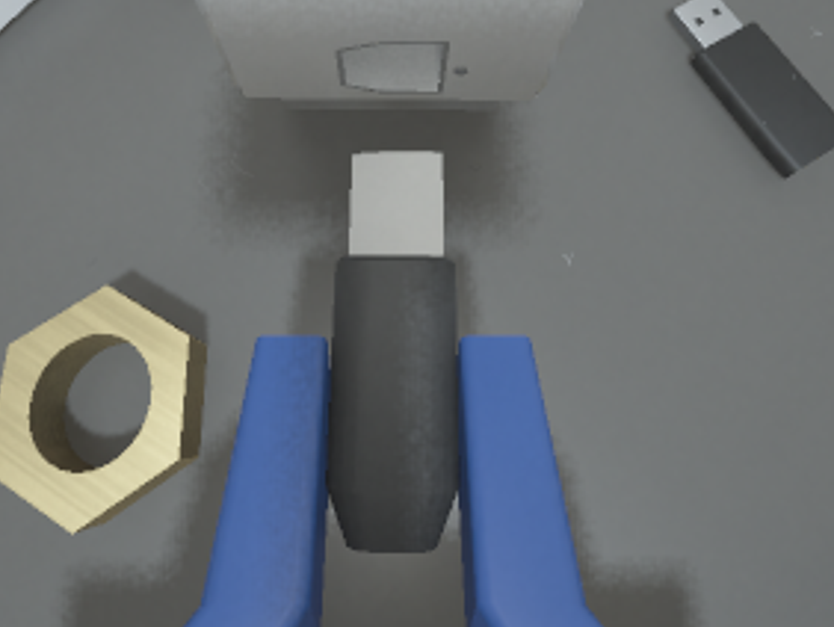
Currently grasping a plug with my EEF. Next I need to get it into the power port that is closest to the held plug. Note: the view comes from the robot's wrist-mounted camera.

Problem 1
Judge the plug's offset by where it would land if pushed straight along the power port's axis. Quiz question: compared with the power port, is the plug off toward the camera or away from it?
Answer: Away from it

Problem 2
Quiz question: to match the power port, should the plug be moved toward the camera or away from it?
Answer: Toward it

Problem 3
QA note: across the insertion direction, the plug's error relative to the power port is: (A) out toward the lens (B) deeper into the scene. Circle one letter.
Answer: B

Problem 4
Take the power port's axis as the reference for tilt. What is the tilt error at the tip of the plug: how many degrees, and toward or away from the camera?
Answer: 6° toward the camera

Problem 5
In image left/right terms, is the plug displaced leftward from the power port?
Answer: No

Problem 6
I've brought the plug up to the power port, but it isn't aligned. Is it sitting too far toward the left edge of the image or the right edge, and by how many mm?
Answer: The right edge, 1 mm
